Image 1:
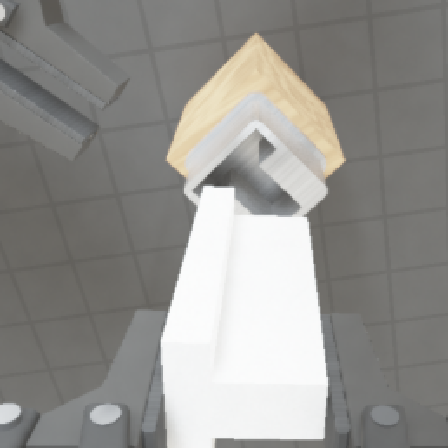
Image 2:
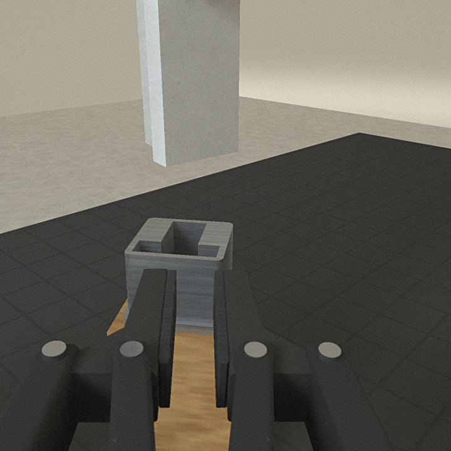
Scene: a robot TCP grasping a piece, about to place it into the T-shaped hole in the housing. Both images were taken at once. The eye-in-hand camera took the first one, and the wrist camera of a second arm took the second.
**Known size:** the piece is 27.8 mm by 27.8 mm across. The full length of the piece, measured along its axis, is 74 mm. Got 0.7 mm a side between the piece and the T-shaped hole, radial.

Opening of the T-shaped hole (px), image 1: [256, 190]
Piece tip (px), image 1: [255, 236]
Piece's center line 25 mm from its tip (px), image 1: [253, 278]
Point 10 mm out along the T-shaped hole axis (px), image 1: [256, 203]
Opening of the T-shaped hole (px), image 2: [182, 237]
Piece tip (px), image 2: [180, 149]
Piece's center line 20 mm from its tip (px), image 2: [178, 89]
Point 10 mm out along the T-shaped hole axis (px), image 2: [181, 211]
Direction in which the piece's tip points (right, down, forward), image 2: [0.00, 0.91, 0.42]
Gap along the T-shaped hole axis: 32.6 mm
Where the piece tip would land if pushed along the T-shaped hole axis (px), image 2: [182, 237]
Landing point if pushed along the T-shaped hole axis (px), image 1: [255, 190]
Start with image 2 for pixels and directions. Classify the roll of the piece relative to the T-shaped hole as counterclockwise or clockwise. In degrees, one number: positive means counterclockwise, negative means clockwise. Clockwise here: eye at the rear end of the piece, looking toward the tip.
44
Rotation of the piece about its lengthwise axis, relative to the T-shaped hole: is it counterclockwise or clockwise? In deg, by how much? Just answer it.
44° counterclockwise
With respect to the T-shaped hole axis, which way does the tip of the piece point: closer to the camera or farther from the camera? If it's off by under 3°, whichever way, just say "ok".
ok
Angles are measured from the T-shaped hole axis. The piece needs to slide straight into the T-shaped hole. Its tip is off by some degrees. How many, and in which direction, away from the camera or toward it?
2 degrees, away from the camera.
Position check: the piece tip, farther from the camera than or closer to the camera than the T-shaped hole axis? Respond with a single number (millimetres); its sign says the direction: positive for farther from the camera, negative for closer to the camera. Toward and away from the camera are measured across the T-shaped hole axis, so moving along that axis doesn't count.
-0.1
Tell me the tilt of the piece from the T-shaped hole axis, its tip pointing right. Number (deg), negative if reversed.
1
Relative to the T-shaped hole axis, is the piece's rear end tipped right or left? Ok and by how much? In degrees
1° left
